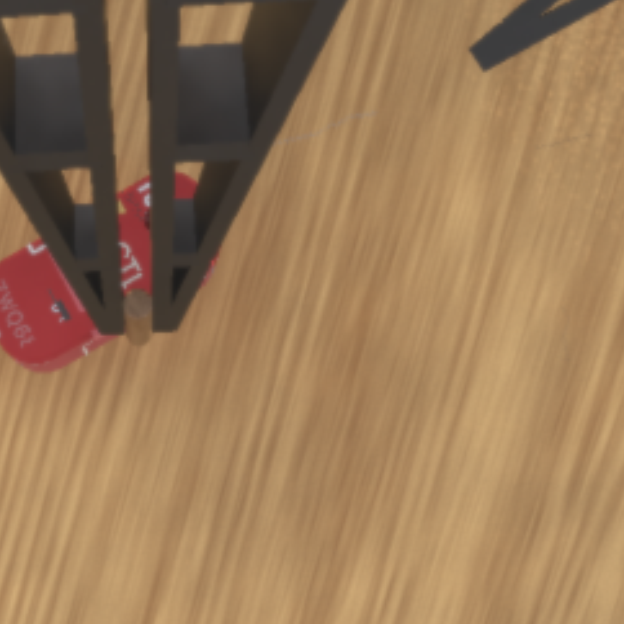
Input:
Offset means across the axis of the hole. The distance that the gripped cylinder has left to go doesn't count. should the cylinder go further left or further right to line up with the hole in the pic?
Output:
further right

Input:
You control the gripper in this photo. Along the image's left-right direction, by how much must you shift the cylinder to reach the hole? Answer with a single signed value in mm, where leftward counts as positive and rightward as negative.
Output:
-4 mm

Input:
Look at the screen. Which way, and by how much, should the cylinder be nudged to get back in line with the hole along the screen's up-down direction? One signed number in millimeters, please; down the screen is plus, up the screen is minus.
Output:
-24 mm

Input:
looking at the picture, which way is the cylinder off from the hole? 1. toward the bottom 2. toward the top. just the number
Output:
1
